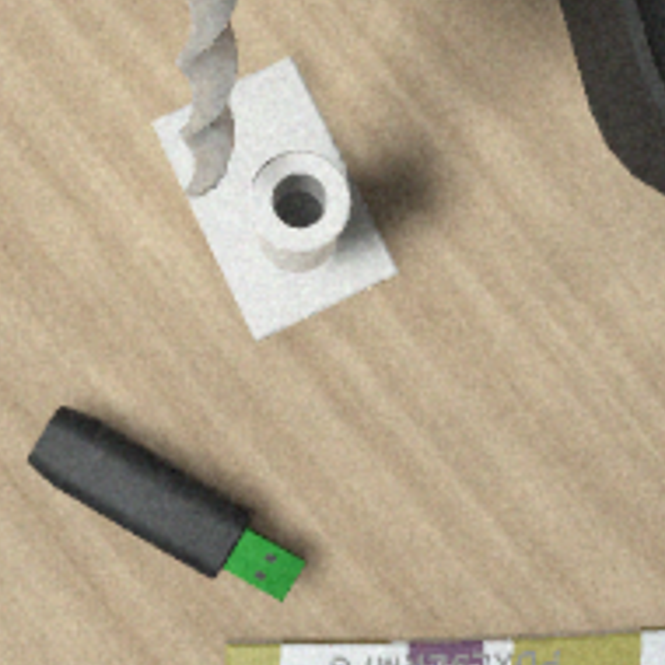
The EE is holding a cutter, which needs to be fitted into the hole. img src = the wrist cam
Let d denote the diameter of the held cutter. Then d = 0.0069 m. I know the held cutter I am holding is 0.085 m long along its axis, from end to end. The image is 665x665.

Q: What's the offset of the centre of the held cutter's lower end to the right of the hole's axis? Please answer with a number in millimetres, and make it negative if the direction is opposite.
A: -12.2

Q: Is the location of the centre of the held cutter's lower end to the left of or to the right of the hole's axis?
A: left

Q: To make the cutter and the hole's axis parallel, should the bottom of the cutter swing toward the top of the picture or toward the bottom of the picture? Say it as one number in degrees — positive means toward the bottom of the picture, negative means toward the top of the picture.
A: -18

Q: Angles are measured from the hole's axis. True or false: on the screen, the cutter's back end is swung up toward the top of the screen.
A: True

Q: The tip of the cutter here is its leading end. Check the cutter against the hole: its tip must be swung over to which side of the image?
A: Right

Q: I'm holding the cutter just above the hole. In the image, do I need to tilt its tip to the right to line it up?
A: Yes

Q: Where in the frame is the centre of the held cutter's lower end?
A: (206, 180)

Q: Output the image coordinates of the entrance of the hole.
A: (299, 200)

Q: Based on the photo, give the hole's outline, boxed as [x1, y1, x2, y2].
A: [271, 172, 327, 228]

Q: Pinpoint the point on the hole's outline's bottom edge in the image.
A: (299, 228)

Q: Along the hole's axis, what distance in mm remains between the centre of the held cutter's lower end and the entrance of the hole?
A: Can't tell exactly when looking along the axis: about 0 to 13 mm. A side view would settle it.

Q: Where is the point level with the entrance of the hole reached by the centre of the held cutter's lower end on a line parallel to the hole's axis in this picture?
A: (210, 187)
